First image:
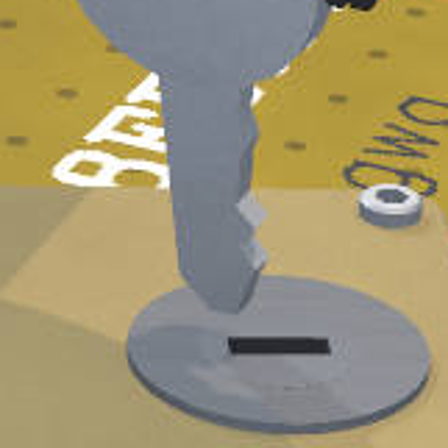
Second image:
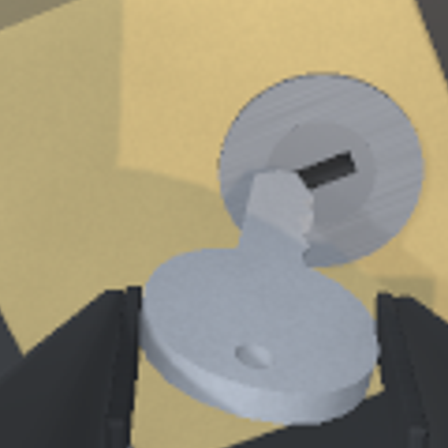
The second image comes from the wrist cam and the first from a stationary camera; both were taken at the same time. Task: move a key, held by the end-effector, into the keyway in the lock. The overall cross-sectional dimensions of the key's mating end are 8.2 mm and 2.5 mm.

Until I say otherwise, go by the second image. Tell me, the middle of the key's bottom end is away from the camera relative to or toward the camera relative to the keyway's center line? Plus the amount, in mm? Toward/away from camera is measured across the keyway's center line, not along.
1.0 mm toward

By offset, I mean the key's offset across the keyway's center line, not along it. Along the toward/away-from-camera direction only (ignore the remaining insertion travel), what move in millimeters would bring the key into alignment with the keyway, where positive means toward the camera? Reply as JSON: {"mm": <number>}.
{"mm": -1.0}

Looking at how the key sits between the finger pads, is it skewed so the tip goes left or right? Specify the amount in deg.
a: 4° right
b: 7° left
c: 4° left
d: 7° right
d

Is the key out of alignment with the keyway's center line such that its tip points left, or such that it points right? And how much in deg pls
8° right

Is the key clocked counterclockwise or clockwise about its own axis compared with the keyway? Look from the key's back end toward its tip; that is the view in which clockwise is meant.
Clockwise

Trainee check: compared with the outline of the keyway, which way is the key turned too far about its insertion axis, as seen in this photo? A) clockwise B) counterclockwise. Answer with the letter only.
A

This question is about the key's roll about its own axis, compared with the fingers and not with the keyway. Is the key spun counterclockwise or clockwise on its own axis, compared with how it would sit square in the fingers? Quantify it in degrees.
11° clockwise

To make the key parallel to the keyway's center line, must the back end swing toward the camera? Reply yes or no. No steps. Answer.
Yes
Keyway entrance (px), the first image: (279, 346)
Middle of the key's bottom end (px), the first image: (230, 306)
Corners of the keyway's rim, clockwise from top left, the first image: (226, 337), (327, 337), (331, 355), (230, 355)
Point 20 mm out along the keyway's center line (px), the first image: (294, 140)
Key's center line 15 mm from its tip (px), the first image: (215, 153)
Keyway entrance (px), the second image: (321, 173)
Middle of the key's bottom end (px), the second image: (286, 180)
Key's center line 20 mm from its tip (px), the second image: (271, 259)
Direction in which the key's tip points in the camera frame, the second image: [0.15, -0.34, 0.93]
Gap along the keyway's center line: 2.9 mm
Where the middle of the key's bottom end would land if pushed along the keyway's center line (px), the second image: (285, 171)
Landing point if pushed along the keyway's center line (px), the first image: (228, 335)
